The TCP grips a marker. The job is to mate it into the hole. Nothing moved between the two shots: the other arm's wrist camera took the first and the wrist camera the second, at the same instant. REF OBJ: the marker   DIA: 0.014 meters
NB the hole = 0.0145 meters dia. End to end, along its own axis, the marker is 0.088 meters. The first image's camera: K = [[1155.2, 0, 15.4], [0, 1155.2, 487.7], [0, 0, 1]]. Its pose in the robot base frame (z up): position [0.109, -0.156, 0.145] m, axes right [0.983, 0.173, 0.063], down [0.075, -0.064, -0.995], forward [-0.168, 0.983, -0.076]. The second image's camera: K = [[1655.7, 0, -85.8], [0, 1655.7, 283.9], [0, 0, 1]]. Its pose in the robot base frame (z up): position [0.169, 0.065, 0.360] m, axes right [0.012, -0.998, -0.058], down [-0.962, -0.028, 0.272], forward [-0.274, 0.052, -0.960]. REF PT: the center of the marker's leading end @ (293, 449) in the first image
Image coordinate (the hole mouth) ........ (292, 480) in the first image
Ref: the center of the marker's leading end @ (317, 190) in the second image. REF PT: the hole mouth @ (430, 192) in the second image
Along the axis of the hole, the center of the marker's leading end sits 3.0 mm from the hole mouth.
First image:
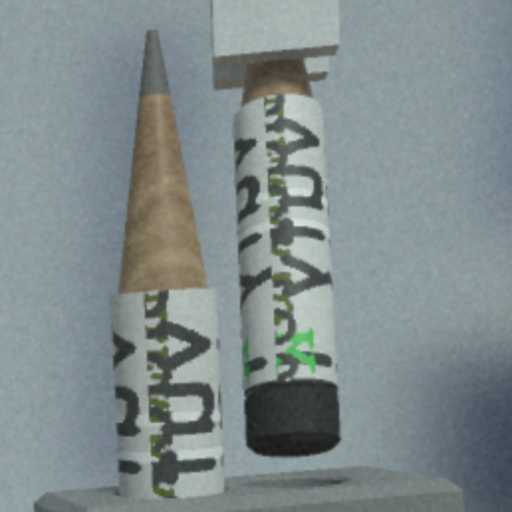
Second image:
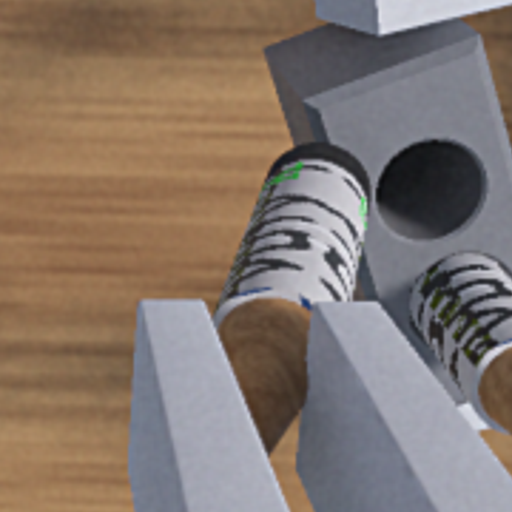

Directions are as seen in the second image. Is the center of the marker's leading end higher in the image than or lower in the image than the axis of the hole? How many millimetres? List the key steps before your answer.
Leading end at (317, 190), hole at (430, 192)
Gap along the axis ≈ 3.0 mm
Pushed straight in, it lands at (312, 183)
Its miss has a component of 8.8 px up in the image
Scale that way ≈ 7.0 px/mm
Offset = 8.8 / 7.0 = 1.3 mm
=> Higher, 1.3 mm
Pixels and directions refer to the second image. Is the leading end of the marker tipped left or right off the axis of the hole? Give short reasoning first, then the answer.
Leading end at (317, 190)
50 mm back along its center line: (276, 333)
If it were straight, that would be at (421, 344)
The difference has a component of 140.4 px left
At about 9.35 px/mm, that's 140.4 / 9.35 = 15.0 mm
Its rear end leans asin(15.0 / 50) = 17° that way, so its leading end points right
=> Right
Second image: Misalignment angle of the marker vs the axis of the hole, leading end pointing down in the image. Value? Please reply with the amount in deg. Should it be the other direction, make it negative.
0
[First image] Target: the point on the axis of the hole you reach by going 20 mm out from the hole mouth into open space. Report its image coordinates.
(288, 335)
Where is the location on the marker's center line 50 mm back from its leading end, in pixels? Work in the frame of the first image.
(278, 143)
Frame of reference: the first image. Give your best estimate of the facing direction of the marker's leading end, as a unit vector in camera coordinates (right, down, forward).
[0.00, 0.98, -0.19]
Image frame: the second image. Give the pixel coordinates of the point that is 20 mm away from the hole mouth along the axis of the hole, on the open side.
(475, 244)
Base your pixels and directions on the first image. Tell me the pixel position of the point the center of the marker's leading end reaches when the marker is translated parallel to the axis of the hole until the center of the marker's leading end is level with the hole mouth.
(293, 468)
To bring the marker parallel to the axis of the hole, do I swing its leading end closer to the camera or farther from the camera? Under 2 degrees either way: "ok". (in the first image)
Farther
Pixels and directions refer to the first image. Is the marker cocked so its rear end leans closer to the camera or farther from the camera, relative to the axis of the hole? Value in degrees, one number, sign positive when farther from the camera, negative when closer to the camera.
17
